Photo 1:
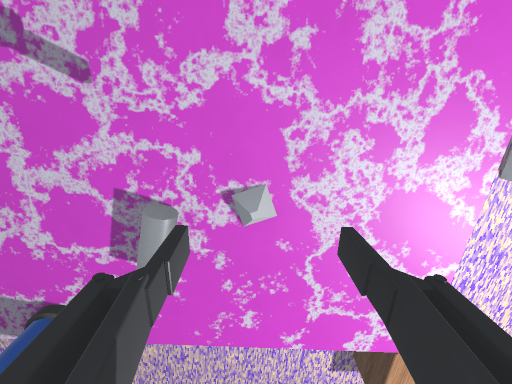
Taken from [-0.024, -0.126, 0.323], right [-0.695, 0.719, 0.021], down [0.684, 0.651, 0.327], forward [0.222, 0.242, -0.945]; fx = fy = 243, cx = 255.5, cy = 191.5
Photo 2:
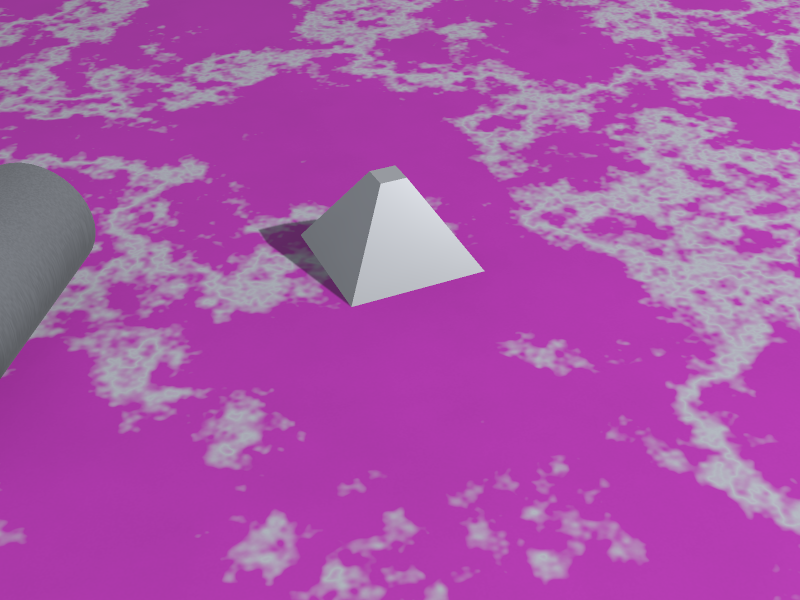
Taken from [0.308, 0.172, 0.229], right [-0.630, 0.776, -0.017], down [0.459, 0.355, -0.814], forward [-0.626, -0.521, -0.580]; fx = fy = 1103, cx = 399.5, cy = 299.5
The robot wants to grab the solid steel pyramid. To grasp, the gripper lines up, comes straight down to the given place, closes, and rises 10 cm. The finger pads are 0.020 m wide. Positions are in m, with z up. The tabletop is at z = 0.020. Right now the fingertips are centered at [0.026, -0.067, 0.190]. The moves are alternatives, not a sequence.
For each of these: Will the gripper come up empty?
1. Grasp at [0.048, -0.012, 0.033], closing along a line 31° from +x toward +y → Yes.
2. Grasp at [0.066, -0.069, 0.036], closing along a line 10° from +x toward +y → Yes.
